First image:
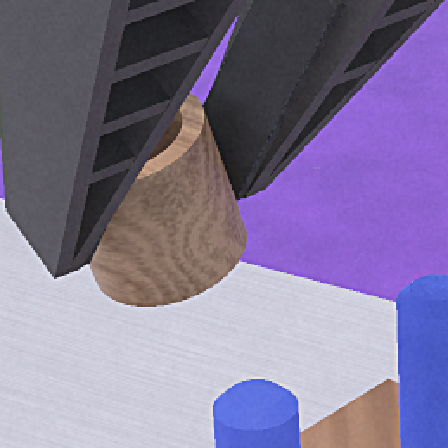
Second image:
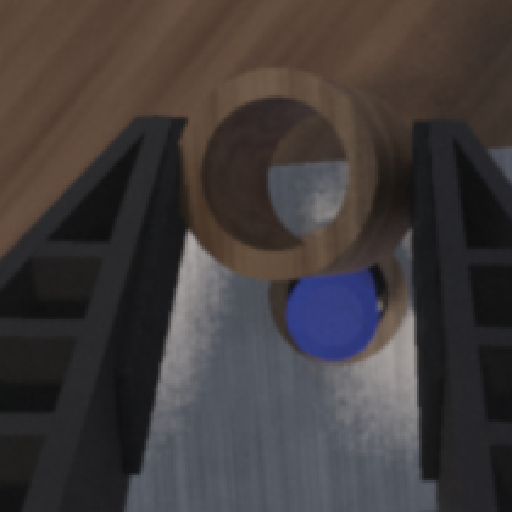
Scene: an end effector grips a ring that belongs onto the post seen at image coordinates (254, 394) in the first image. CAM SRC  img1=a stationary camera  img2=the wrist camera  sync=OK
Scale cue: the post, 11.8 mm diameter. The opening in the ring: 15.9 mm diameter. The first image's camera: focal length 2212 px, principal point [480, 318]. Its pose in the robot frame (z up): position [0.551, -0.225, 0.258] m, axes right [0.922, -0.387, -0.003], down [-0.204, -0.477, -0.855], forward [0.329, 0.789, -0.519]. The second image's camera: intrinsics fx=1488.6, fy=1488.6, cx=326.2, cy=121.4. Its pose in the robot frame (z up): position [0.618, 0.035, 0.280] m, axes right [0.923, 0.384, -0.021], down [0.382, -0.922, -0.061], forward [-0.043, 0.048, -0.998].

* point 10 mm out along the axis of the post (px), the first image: [250, 332]
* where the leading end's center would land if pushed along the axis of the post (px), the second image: [334, 182]
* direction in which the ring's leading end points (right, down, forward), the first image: [0.20, 0.73, 0.66]
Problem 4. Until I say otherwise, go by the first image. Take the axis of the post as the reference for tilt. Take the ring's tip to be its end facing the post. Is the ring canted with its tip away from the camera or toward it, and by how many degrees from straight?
Tip away from the camera, 9.1°
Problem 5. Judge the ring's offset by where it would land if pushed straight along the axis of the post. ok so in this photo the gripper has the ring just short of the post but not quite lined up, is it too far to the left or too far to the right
too far to the left
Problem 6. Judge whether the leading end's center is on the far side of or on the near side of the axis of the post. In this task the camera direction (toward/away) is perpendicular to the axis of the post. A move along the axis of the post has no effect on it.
far side
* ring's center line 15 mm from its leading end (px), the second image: [292, 175]
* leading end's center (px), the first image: [171, 254]
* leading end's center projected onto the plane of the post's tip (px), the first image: [179, 348]
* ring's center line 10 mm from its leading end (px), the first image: [150, 199]
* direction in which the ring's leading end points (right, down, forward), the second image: [0.29, 0.07, 0.96]
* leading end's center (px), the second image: [332, 180]
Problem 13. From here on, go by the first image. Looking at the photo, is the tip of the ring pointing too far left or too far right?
It's pointing too far right.
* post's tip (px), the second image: [332, 315]
